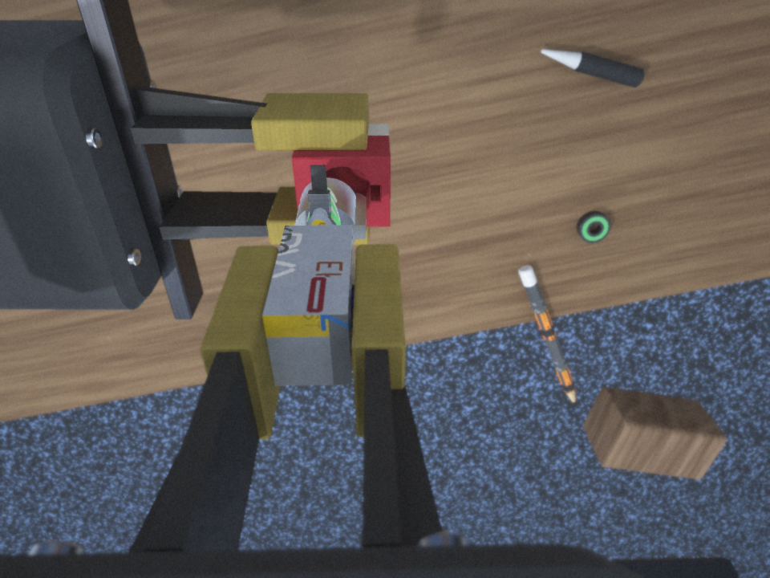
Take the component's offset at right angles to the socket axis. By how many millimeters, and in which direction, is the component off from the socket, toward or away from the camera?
1.4 mm toward the camera
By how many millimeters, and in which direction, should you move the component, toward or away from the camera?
1.4 mm away from the camera
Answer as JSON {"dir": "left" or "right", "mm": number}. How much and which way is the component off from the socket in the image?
{"dir": "left", "mm": 3.3}
